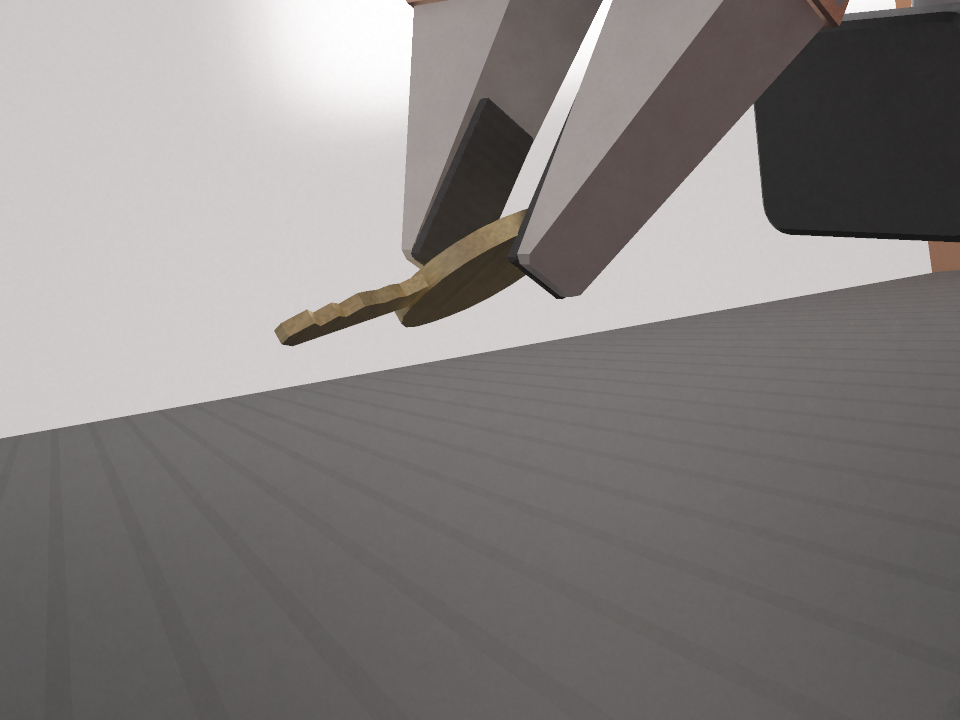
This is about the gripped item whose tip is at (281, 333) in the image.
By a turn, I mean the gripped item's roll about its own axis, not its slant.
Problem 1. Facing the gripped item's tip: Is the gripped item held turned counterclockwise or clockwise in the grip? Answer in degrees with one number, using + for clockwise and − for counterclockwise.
-31

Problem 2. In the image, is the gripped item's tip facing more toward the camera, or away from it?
toward

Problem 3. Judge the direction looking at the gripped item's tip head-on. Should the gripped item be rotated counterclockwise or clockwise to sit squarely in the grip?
clockwise

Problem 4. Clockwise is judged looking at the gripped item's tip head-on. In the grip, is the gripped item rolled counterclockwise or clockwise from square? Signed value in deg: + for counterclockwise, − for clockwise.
+31

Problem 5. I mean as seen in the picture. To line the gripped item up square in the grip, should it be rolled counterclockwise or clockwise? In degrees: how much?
clockwise, 31°
